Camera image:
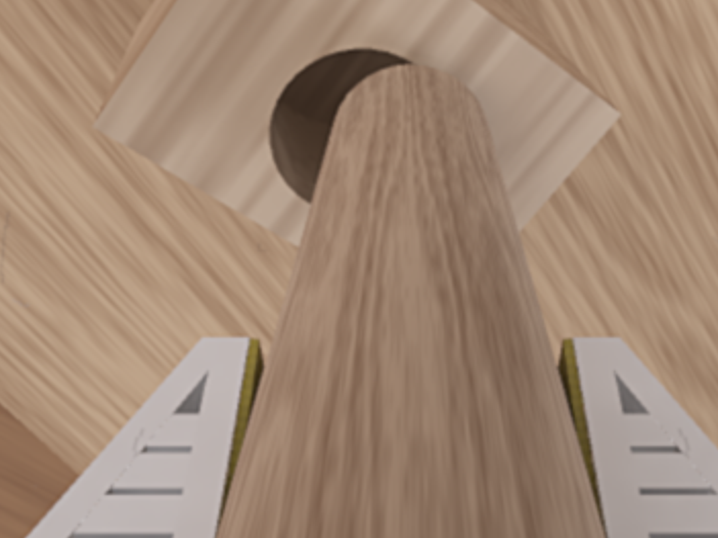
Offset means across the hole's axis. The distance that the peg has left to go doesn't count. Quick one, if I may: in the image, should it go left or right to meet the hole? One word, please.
left
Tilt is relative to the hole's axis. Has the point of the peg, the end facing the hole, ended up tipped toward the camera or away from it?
Away from it
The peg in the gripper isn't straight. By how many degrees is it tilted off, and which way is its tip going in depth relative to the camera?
8°, tip away from the camera
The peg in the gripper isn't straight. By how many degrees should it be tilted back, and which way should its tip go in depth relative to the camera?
8°, tip toward the camera
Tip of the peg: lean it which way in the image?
Left
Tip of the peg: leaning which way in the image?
Right
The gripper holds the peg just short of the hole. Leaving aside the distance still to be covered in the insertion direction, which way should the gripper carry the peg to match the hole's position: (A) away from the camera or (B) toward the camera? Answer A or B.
B
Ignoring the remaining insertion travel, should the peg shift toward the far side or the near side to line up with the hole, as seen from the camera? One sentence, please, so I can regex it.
It should shift toward the near side.
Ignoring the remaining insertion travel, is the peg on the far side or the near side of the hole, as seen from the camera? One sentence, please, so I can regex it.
It is on the far side.
